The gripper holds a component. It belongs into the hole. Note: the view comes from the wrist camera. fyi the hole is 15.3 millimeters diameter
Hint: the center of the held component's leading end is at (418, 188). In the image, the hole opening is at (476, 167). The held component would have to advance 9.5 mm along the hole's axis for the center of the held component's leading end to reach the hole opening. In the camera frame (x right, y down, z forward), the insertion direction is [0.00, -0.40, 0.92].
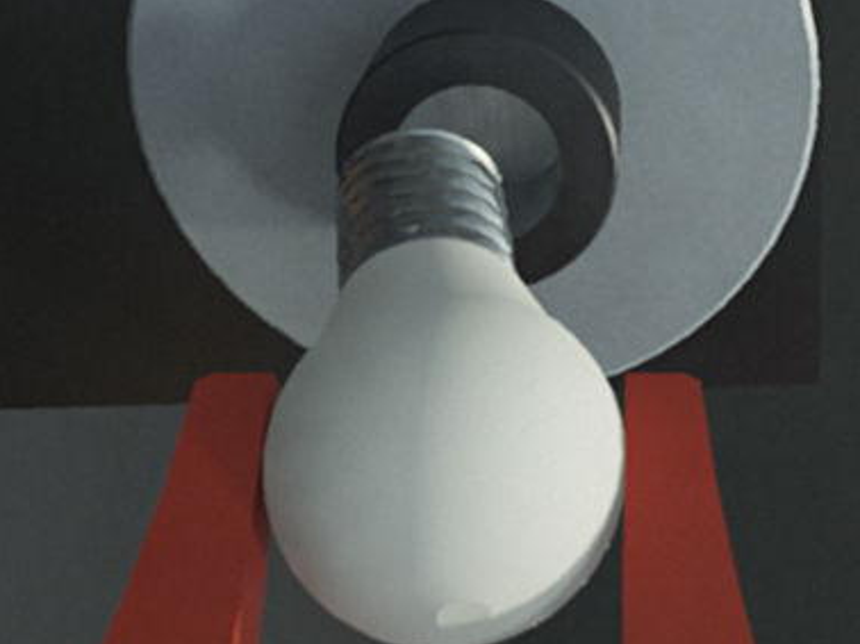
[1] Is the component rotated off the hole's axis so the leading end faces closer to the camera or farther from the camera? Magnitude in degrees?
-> 15° closer
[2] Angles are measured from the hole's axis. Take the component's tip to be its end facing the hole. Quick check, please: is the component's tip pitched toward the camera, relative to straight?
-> Yes
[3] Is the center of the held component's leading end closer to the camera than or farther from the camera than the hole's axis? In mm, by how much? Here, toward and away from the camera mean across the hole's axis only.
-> 0 mm
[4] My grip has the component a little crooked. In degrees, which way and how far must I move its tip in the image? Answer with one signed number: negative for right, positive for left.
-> -16°
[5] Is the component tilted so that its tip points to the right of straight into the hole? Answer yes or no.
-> no
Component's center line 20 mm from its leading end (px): (437, 364)
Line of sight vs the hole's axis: 22°
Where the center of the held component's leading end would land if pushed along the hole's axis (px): (433, 148)
